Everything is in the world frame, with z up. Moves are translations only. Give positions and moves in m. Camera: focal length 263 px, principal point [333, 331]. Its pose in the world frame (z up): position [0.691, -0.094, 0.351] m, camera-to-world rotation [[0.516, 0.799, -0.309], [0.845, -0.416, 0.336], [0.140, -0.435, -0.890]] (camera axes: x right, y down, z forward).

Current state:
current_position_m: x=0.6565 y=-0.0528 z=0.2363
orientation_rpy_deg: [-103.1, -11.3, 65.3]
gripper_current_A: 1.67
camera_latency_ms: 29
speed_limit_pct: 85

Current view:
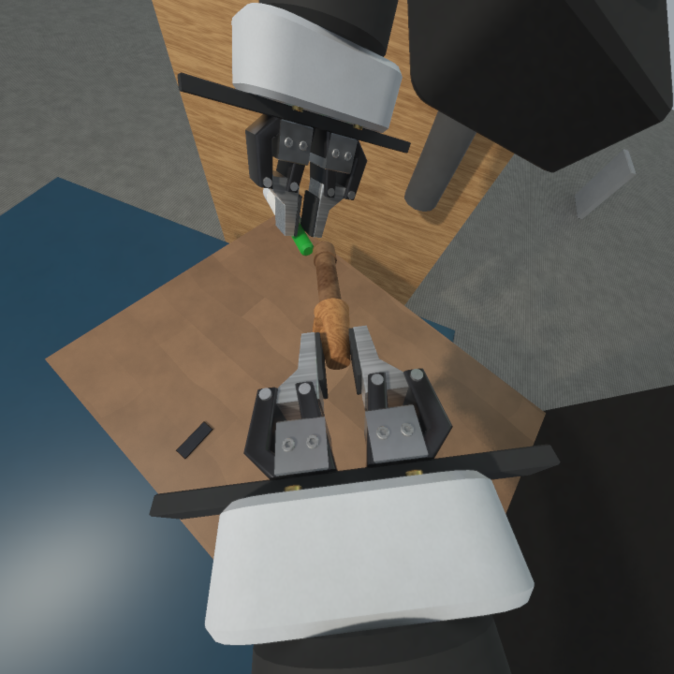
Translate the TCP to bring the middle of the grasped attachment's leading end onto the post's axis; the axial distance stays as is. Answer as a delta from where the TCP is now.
x=-0.0015 y=-0.0099 z=0.0002
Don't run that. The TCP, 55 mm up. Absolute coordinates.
x=0.6565 y=-0.0528 z=0.2913
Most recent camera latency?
29 ms
